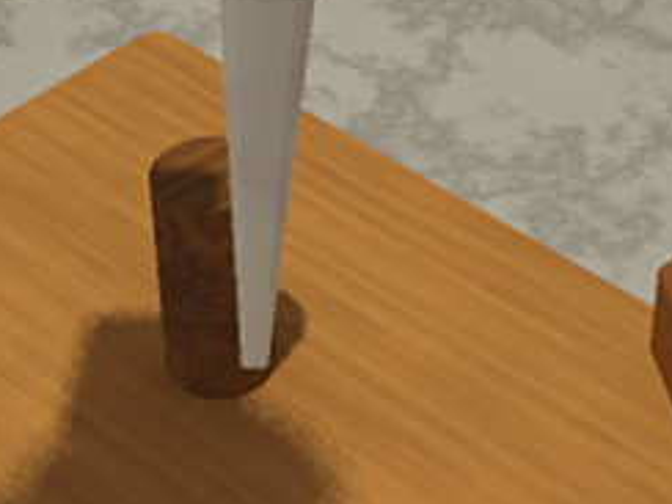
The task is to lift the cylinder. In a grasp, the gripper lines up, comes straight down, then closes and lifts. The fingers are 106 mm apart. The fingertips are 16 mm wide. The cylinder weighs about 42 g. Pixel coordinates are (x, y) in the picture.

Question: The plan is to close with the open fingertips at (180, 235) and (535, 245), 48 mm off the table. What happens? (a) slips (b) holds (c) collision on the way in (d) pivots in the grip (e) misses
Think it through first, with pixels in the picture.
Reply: Way in: a finger hits the cylinder at (157, 179).
Answer: c
